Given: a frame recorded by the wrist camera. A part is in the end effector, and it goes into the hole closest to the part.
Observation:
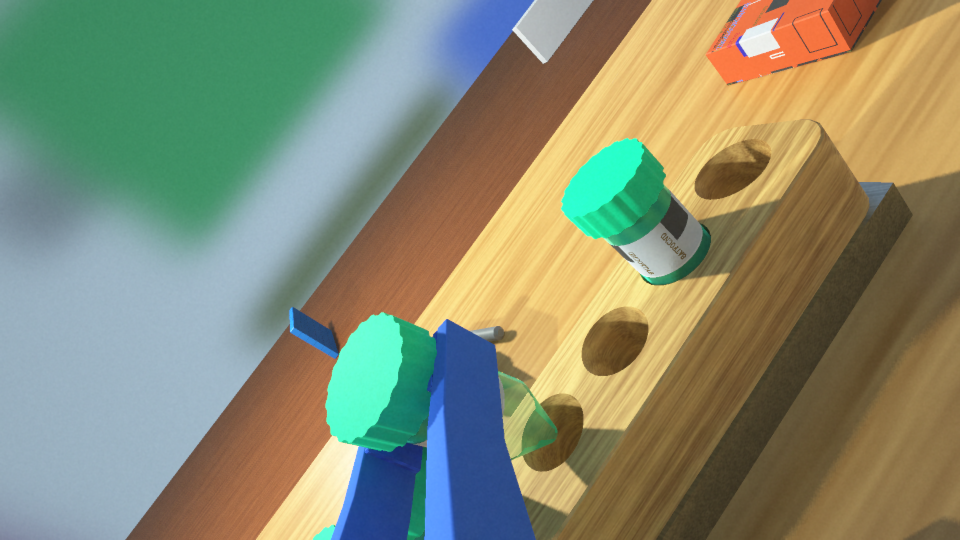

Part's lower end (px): (549, 433)
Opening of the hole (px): (551, 430)
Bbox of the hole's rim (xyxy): [521, 393, 583, 471]
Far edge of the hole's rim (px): (529, 416)
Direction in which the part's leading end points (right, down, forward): [0.70, 0.39, 0.59]
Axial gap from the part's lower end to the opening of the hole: 1 mm
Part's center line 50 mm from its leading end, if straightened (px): (426, 352)
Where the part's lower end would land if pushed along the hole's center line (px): (551, 434)
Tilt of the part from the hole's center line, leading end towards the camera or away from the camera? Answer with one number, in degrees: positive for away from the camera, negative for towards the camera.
12
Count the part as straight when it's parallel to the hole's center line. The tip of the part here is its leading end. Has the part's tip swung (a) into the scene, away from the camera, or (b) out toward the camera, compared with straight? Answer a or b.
a
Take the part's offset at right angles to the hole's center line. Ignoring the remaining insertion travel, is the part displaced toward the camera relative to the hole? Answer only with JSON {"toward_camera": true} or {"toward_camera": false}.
{"toward_camera": true}
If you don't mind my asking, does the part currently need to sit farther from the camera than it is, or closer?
farther
